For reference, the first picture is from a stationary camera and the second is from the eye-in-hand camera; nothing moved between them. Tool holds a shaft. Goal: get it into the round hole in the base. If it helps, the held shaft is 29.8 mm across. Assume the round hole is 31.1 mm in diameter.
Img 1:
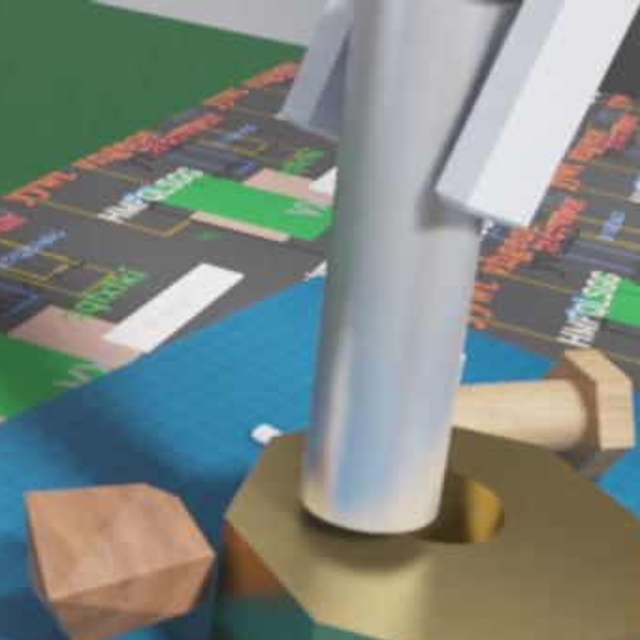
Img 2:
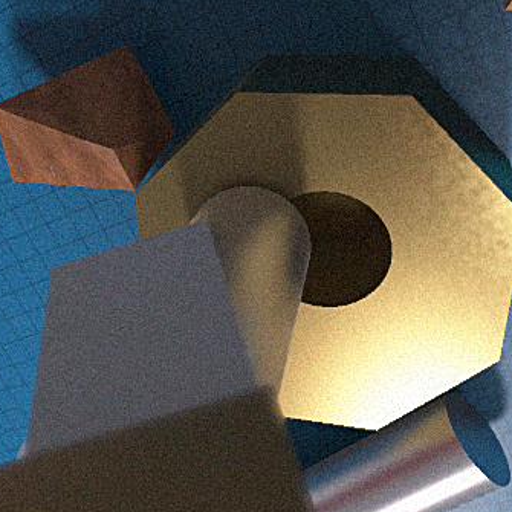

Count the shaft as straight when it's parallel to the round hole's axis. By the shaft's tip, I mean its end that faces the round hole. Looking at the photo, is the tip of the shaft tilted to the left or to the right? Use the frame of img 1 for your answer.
To the right.

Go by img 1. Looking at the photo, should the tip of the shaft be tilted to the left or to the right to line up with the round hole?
To the left.

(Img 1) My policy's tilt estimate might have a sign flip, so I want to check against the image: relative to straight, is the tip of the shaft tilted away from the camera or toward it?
The tip is tilted toward the camera.

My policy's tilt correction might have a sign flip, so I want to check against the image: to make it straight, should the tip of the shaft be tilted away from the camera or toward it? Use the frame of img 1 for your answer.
The tip should be tilted away from the camera.

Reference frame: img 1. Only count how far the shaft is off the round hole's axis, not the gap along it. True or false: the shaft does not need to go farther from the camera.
False

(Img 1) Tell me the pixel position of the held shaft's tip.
(368, 500)

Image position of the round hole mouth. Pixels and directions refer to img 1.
(436, 503)

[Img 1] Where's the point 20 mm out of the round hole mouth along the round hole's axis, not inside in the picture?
(453, 426)

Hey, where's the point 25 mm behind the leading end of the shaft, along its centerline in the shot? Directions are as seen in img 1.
(383, 392)

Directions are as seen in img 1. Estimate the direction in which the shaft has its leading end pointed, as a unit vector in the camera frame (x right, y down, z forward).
[-0.09, 0.92, 0.39]

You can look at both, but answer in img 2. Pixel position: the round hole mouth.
(324, 251)

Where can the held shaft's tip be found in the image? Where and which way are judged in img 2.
(248, 246)

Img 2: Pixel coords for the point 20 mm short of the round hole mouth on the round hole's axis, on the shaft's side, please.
(315, 291)

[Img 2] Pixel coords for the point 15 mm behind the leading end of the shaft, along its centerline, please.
(238, 266)

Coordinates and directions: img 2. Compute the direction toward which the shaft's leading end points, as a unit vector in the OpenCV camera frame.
[0.27, -0.36, 0.90]

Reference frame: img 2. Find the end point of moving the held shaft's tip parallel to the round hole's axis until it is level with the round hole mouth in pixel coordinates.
(251, 239)

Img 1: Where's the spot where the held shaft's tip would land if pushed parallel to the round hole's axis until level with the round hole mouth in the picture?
(366, 514)
